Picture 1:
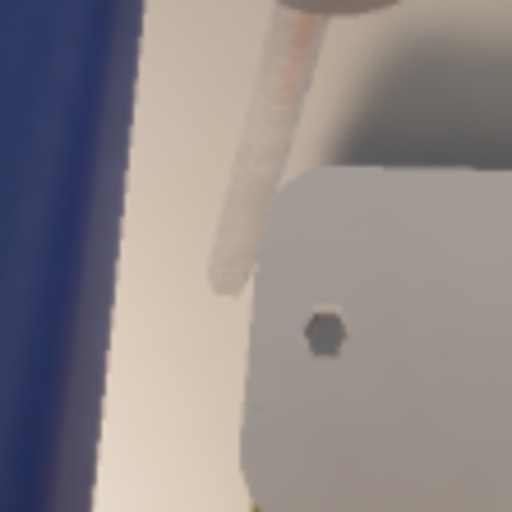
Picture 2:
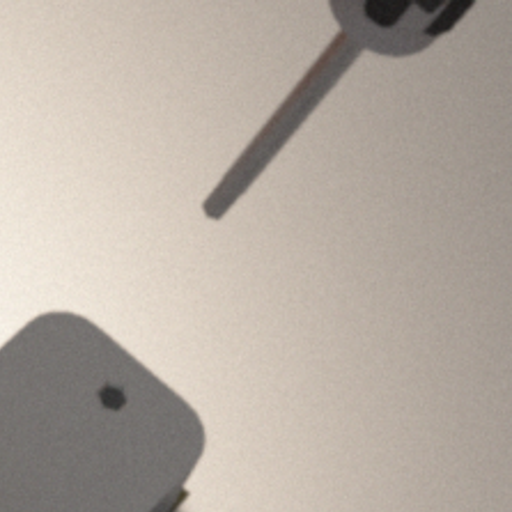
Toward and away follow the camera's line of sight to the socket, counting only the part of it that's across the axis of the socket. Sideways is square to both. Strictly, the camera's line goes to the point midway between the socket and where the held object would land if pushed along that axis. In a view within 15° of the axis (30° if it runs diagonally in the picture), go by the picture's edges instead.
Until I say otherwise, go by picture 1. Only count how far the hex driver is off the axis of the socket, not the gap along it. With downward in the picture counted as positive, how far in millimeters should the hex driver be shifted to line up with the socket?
-1.0 mm

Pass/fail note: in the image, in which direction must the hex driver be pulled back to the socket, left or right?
Right

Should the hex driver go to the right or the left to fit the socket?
It should go to the right.

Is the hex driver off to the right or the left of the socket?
It's off to the left.

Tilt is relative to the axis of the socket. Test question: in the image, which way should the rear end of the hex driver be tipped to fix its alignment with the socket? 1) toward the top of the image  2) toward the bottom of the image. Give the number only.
2

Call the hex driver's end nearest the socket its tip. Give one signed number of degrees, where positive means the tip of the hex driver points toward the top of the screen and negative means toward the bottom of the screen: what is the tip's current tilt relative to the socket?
-9

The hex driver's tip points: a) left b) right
a
